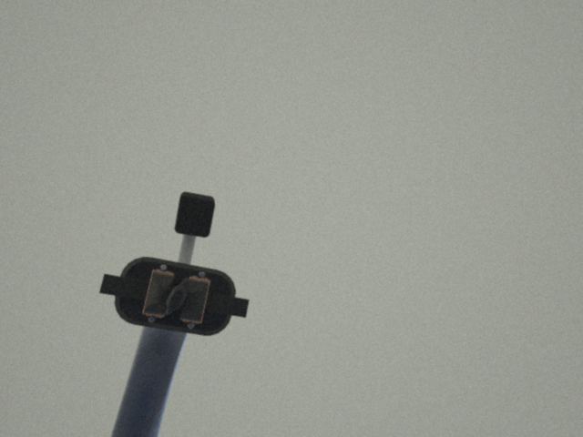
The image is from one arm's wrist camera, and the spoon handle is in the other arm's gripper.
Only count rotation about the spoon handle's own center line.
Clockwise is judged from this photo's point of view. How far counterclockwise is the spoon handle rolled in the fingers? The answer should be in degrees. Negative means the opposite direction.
-17
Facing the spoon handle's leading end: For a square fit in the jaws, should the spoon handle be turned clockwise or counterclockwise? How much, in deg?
counterclockwise, 17°
